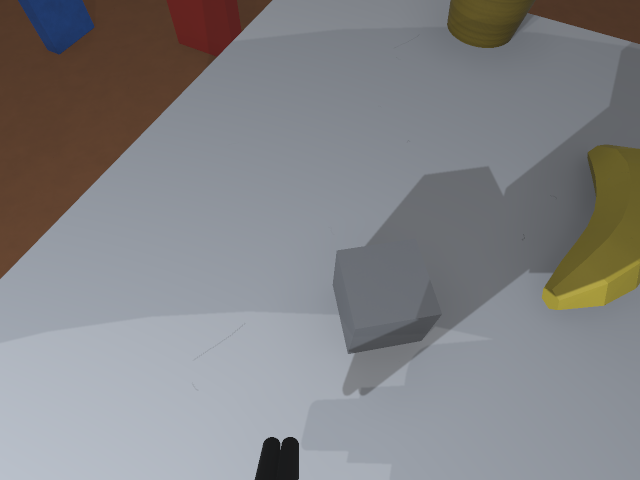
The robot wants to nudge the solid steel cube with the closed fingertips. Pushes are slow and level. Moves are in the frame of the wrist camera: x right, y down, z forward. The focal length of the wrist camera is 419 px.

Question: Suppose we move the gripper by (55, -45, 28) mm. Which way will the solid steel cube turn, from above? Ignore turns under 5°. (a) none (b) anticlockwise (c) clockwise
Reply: b

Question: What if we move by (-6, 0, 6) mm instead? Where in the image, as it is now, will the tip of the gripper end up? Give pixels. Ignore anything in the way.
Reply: (265, 451)
